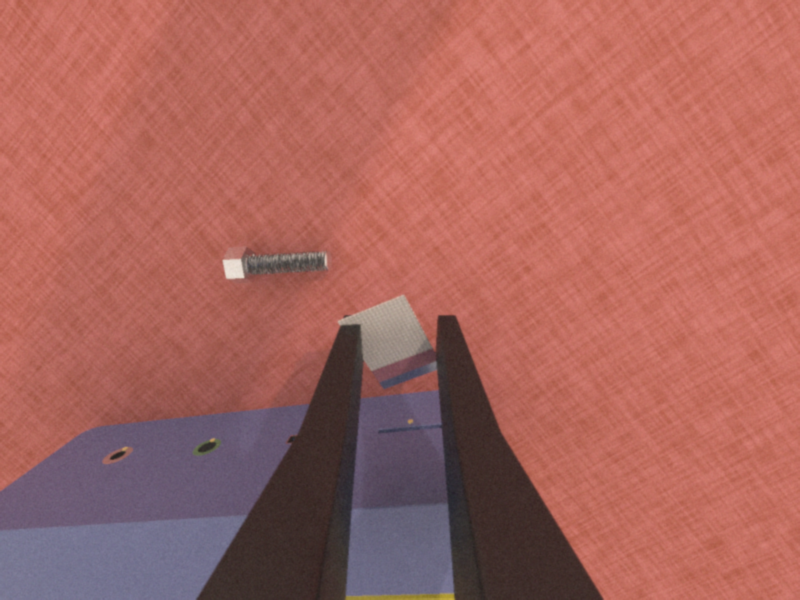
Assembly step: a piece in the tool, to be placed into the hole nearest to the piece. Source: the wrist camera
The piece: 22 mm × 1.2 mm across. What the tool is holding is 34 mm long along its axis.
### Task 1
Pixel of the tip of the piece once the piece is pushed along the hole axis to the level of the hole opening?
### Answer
(423, 429)

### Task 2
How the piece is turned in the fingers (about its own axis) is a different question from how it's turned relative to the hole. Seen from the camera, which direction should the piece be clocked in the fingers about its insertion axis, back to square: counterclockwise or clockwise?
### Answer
clockwise

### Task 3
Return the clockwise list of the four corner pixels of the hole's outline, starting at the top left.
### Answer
(378, 429), (441, 423), (441, 427), (377, 433)

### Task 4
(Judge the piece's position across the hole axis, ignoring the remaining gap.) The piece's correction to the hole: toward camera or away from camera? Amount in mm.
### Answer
Away from camera, 3 mm.

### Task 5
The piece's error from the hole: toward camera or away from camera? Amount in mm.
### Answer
Toward camera, 3 mm.

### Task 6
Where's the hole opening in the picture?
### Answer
(409, 428)

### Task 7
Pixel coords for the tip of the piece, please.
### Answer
(412, 377)

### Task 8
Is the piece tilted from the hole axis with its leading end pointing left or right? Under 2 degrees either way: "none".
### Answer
right

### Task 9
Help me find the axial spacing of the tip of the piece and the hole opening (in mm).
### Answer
21

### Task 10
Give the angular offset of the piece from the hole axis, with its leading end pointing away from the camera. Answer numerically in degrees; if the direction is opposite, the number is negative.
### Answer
21

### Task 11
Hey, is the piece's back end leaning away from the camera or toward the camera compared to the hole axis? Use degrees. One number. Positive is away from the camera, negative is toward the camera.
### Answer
-21

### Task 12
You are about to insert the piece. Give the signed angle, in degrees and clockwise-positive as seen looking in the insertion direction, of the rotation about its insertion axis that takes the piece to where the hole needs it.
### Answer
+7°

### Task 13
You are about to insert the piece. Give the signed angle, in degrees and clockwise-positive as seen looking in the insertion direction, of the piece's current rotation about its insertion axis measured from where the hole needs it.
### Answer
-7°

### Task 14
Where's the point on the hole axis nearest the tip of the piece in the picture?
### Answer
(398, 377)

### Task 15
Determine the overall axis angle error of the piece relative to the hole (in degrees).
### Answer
26
